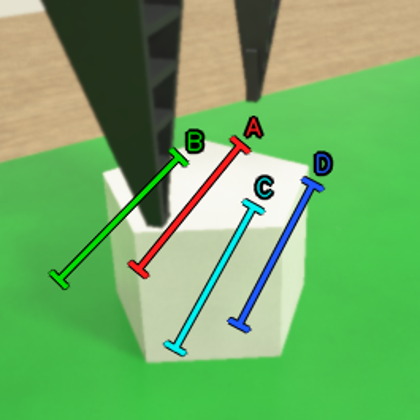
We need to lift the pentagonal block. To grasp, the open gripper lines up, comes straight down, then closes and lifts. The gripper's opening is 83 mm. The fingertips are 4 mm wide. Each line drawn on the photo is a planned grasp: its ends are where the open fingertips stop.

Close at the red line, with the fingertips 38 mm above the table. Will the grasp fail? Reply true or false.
false
